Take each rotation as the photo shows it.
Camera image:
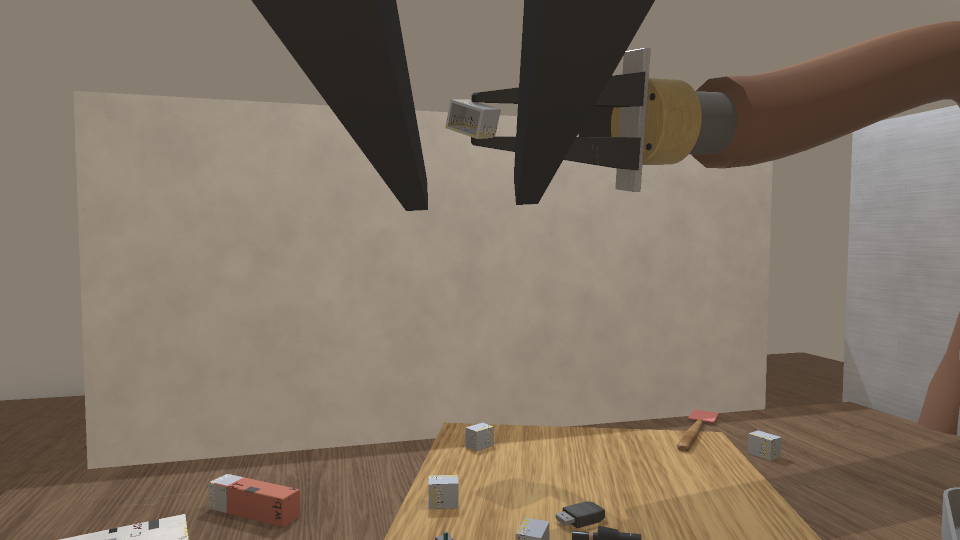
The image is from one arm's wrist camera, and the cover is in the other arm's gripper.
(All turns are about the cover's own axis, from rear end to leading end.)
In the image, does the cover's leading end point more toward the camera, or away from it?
Toward

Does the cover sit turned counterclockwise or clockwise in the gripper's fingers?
Clockwise
